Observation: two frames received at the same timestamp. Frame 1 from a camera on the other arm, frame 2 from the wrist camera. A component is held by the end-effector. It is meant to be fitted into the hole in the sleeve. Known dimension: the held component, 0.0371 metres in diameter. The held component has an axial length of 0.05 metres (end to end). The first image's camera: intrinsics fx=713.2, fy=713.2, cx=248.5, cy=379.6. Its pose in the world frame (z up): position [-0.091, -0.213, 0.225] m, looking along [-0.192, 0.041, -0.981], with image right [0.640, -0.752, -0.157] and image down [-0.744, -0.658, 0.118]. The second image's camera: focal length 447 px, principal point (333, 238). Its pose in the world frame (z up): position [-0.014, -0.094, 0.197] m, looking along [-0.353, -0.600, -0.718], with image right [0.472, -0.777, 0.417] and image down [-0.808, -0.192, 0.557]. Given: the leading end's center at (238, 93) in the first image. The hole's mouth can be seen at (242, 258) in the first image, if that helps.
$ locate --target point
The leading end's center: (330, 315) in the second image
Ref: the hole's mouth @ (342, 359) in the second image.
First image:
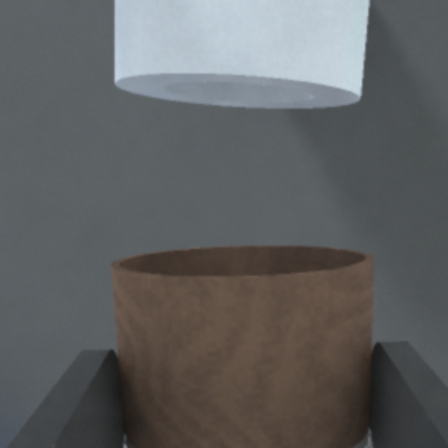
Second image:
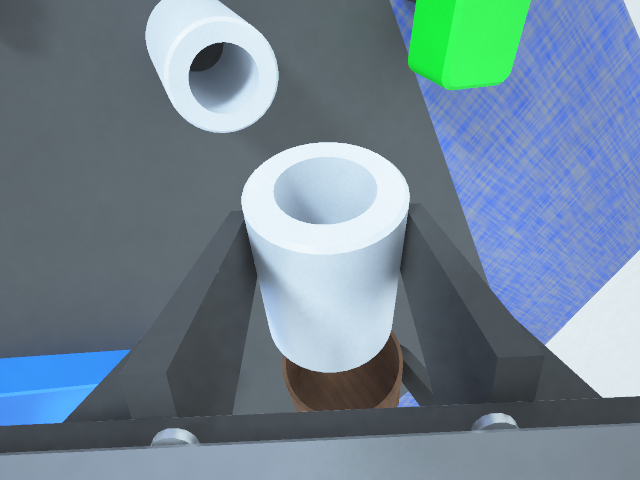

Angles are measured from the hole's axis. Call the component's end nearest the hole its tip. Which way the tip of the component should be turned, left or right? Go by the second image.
It should be turned to the right.

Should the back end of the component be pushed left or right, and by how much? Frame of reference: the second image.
Left, 3°

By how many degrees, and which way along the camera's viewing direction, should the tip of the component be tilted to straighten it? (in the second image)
3° away from the camera

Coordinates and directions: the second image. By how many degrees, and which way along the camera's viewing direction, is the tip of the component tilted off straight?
3° toward the camera

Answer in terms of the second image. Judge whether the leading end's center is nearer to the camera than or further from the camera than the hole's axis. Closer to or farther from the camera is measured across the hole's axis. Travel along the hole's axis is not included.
further

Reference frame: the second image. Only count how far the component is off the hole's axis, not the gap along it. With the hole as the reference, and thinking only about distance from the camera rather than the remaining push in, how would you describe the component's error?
Further from the camera than the target
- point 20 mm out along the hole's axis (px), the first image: (238, 124)
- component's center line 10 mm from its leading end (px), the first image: (241, 21)
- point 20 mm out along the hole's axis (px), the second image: (338, 331)
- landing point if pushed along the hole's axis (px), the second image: (336, 351)
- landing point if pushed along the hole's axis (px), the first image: (242, 256)

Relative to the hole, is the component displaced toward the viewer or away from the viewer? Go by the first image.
Away from the viewer

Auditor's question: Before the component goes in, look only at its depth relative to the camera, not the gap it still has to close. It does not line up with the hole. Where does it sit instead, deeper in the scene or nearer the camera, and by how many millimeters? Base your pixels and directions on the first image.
Deeper in the scene, 4 mm
